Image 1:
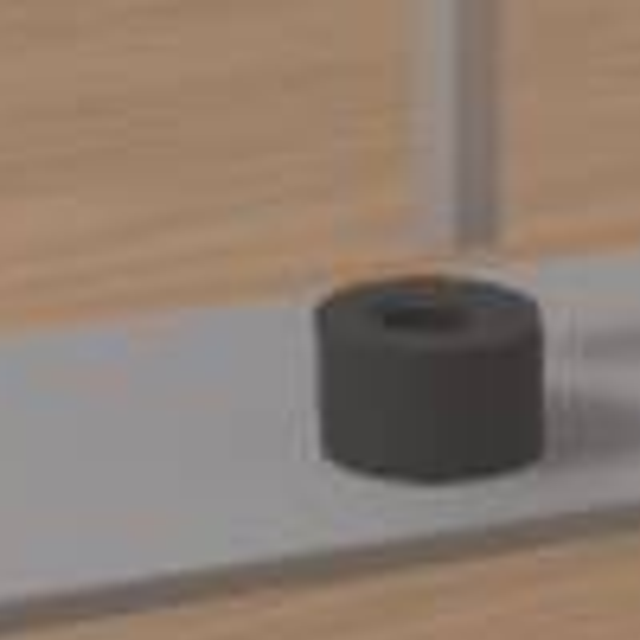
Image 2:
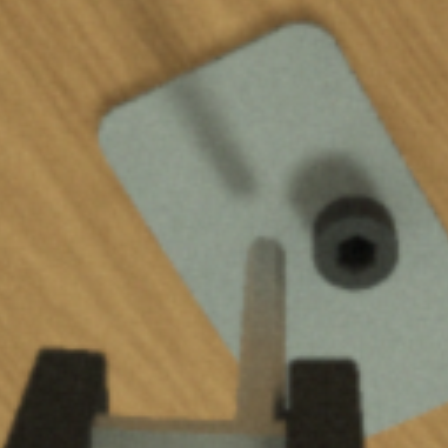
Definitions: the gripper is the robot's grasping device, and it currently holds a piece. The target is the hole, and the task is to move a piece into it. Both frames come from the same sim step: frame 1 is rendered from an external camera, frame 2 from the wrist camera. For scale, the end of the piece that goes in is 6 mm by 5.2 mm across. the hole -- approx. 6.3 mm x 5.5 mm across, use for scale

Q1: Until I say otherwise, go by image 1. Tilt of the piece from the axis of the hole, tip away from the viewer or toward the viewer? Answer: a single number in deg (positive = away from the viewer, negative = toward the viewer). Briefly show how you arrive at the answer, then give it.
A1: If it were straight, the piece would be seen about 72° from end-on
It's seen about 71° from end-on
Its rear end leans 72 - 71 = 1° toward the viewer, so its tip points away from the viewer
Answer: +1
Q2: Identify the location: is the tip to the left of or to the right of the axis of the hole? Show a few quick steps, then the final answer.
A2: Tip at [459, 235], hole at [428, 312]
Gap along the axis ≈ 0.2 mm
Pushed straight in, it lands at [459, 239]
Its miss has a component of 32.7 px to the right
Scale that way ≈ 16.83 px/mm
Offset = 32.7 / 16.83 = 1.9 mm
Answer: Right
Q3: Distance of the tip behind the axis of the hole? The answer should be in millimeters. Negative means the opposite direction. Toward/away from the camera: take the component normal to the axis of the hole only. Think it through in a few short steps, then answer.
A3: Image 1: tip at [459, 235], hole at [428, 312]
Image 2: tip at [266, 250], hole at [356, 254]
Let g be the gap along the axis, d the offset away from image 1's camera, and s the offset to the right in image 1
s ≈ 1.9 mm
In image 1 it looks 4.6 mm out along the axis: 0.95 g + 0.32 d = 4.6
In image 2 it looks -13.6 mm across the axis (right is positive): -1.0 d = -13.6
Solving: g = 0.3 mm, d = 13.6 mm
Answer: +13.6
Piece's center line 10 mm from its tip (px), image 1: [458, 73]
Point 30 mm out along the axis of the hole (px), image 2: [363, 355]
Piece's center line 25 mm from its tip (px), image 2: [263, 329]
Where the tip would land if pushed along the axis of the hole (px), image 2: [266, 250]
